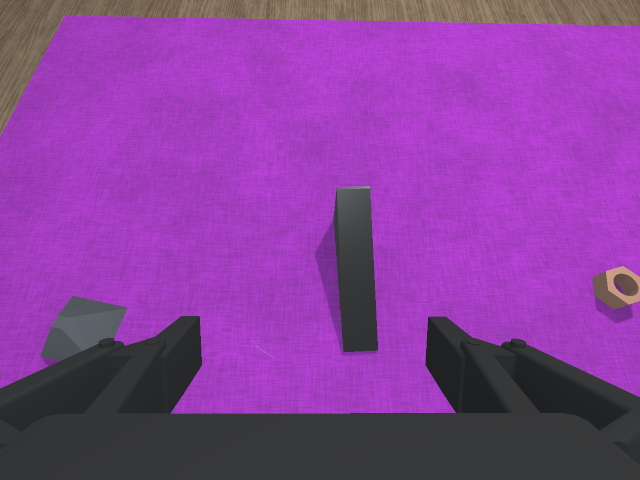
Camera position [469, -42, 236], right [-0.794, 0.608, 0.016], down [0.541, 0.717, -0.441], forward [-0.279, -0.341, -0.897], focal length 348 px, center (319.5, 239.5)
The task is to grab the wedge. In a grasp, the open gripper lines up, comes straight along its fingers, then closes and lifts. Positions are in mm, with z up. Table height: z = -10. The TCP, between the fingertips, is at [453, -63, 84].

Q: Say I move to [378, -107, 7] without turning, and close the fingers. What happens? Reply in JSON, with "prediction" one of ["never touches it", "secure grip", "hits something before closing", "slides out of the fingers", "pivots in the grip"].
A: {"prediction": "secure grip"}

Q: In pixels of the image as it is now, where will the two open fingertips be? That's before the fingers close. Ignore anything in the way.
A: [294, 245] and [425, 246]

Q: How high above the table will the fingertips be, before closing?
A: 17 mm

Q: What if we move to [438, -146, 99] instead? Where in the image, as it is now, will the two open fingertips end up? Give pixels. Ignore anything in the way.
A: [134, 174] and [334, 176]

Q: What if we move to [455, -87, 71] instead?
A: [181, 306] and [381, 307]

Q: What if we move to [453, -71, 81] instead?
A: [193, 327] and [411, 327]

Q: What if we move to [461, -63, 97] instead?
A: [174, 346] and [423, 346]
